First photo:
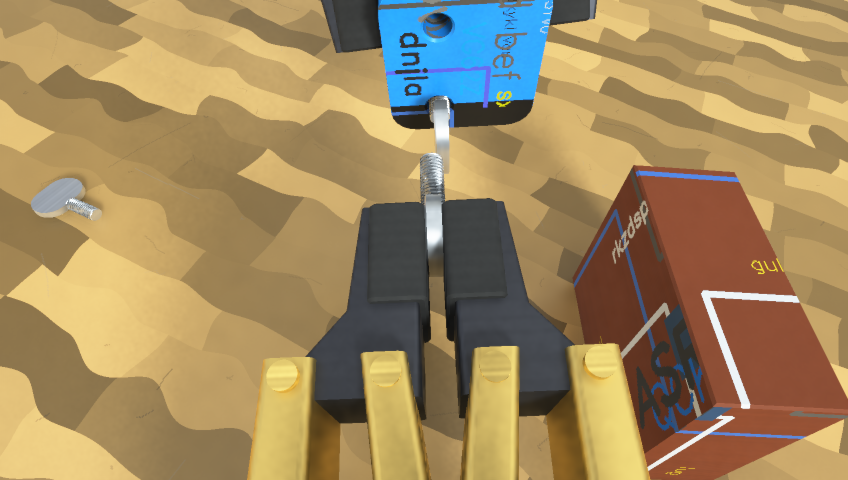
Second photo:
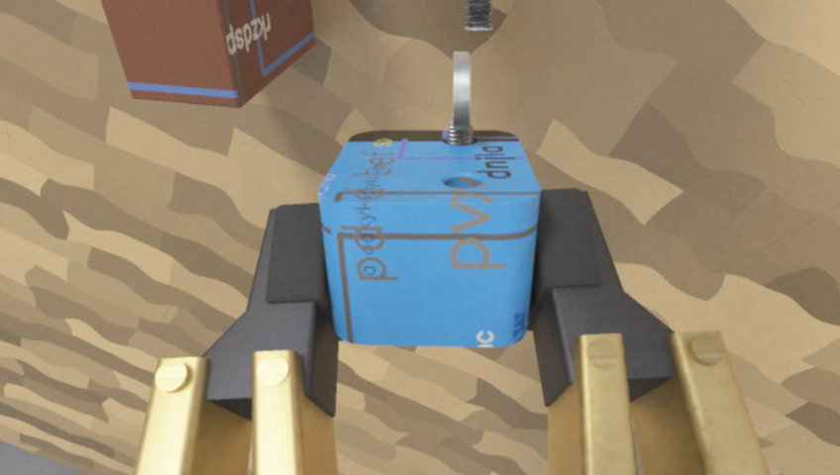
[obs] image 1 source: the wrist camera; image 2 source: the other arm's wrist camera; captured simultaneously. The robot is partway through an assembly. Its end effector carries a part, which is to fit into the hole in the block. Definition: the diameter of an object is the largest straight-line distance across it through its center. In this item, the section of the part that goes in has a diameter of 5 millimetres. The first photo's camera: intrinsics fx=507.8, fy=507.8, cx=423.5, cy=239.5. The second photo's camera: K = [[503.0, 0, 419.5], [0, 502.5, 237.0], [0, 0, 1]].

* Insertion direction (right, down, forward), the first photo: [-0.03, -0.87, 0.49]
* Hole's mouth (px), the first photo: (437, 28)
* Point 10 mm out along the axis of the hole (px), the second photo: (464, 117)
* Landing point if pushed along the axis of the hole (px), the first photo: (427, 86)
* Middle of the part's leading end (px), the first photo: (431, 159)
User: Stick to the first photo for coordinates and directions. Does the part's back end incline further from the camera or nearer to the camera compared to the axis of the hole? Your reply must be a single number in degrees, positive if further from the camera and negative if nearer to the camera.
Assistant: 1
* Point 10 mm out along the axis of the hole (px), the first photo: (440, 63)
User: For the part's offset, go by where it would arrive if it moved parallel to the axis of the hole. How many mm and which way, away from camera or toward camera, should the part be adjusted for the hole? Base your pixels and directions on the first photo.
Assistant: 15 mm toward the camera.
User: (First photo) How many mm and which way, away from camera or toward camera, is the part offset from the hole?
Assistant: 15 mm away from the camera.
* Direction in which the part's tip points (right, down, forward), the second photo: [0.01, 0.90, 0.45]
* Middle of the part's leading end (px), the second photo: (478, 29)
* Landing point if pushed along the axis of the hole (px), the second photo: (474, 150)
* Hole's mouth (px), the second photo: (462, 180)
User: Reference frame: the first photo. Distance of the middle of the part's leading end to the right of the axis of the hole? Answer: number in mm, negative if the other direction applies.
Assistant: -3
